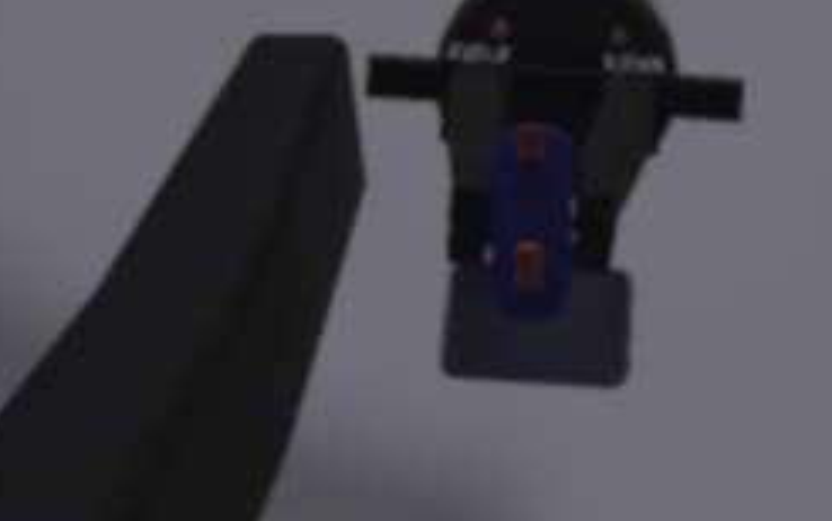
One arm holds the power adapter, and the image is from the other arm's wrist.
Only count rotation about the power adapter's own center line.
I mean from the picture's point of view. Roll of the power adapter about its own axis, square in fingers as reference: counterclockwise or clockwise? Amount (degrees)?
counterclockwise, 3°
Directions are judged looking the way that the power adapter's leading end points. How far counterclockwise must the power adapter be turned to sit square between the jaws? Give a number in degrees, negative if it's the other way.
3
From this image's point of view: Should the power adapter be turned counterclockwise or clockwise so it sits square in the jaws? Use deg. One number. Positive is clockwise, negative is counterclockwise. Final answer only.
3
